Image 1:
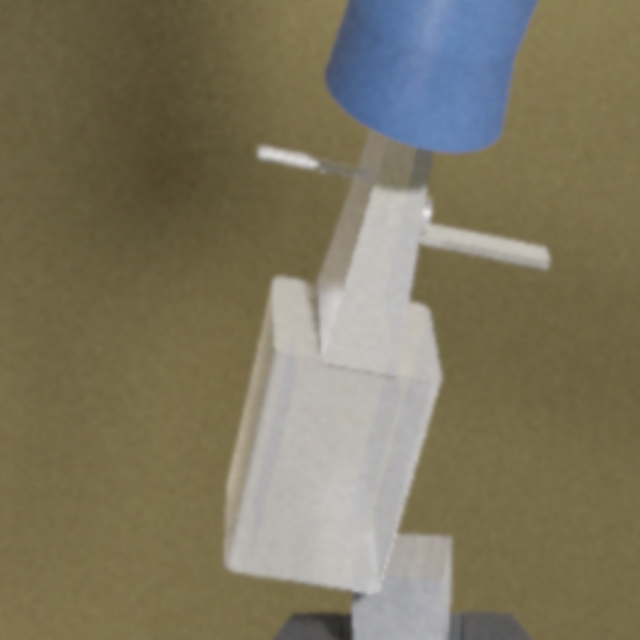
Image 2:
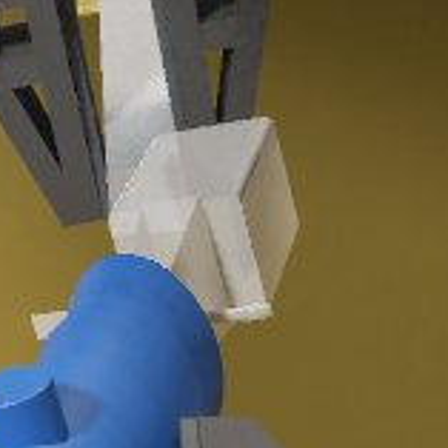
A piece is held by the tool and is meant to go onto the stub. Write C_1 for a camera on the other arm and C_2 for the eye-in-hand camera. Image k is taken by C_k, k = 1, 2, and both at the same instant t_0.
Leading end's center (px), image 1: [300, 540]
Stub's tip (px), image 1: [402, 555]
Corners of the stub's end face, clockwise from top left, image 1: [364, 531], [451, 537], [442, 579], [352, 574]
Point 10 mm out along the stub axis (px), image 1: [403, 431]
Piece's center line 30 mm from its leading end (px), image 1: [399, 155]
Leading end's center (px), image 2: [226, 182]
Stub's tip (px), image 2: [145, 200]
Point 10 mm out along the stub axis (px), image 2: [150, 251]
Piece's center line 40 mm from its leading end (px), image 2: [127, 398]
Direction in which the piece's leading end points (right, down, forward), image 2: [0.23, -0.44, 0.87]
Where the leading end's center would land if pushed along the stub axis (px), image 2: [224, 173]
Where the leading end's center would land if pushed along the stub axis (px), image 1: [301, 562]

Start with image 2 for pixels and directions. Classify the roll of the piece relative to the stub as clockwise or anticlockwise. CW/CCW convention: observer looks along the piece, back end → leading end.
Anticlockwise

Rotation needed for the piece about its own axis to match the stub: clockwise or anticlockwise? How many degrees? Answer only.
Clockwise, 11°

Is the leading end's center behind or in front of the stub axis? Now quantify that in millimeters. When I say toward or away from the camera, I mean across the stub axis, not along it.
In front, 2 mm

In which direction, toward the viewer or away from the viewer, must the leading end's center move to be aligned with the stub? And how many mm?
Away, 2 mm

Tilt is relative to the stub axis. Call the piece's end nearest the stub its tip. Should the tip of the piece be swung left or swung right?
It should be swung left.

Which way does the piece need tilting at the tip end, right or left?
Left

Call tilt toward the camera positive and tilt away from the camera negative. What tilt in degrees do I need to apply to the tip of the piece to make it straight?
+4°

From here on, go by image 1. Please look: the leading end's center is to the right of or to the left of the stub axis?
Left

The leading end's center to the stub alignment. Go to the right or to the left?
Right
